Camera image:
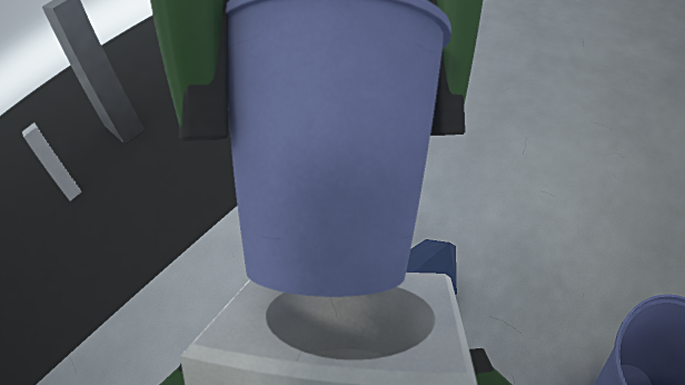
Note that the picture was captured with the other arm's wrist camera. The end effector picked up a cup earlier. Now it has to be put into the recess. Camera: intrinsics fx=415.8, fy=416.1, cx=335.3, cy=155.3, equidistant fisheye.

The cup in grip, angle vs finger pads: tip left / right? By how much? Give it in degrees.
5° left

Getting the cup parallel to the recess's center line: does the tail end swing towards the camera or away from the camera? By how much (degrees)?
9° towards

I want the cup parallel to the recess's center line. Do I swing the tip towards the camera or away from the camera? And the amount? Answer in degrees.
9° away

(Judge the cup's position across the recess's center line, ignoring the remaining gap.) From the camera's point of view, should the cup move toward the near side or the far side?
Toward the near side.

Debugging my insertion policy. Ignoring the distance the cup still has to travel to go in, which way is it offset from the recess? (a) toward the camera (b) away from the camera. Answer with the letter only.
b

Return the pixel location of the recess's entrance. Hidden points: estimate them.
[350, 312]

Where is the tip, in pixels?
[325, 273]

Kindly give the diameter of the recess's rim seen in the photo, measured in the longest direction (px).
169

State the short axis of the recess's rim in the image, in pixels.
80

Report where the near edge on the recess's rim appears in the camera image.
[352, 360]

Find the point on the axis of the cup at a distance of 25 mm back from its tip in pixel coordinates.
[329, 151]

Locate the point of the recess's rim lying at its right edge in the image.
[433, 311]

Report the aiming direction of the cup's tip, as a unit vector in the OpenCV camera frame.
[-0.03, 1.00, -0.04]

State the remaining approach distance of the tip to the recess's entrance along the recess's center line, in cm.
0.76 cm

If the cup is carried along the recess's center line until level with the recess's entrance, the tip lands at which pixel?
[325, 306]

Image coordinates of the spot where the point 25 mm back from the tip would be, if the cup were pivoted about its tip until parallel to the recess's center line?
[327, 151]
